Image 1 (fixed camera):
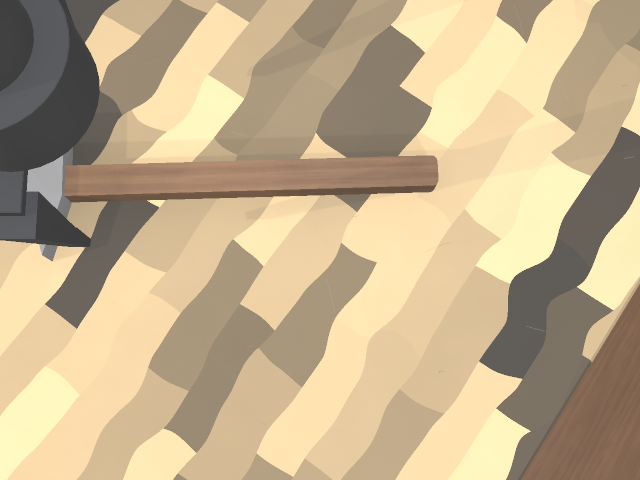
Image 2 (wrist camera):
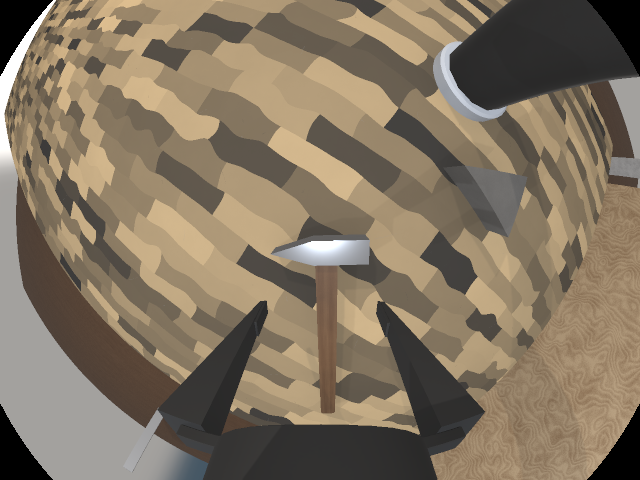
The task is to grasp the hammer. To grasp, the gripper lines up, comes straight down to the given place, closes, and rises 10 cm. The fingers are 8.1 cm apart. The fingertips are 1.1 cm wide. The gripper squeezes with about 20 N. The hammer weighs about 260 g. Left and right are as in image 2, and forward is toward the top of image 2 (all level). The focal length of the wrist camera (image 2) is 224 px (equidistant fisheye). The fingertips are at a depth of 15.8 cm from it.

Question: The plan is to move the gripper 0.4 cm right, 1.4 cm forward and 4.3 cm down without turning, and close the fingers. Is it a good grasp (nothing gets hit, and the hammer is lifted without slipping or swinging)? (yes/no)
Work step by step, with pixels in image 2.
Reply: Open fingertips: [280, 269] and [371, 269]
Their height above the table: 1.1 cm
Way in: clear.
The fingers overlap it by 0.5 cm from their tips.
Width at the pads: 1.8 cm
Once gripped, the pads press on it head-on.
Weight: about 260 g
Center of mass: [328, 269], 0.2 cm horizontally from the middle of where it's gripped
The pads can hold that.
Answer: yes

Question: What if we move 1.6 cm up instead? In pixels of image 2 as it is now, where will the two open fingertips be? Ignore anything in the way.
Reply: [262, 318] and [381, 319]

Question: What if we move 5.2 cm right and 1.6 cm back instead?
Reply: [337, 326] and [433, 319]

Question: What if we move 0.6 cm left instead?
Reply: [259, 306] and [368, 307]

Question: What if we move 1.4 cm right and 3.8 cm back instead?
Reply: [289, 346] and [387, 344]

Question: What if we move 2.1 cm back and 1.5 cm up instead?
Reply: [266, 341] and [377, 341]

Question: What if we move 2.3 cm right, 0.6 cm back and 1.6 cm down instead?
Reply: [300, 304] and [398, 302]

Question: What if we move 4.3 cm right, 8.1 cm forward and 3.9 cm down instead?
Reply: [325, 192] and [420, 196]
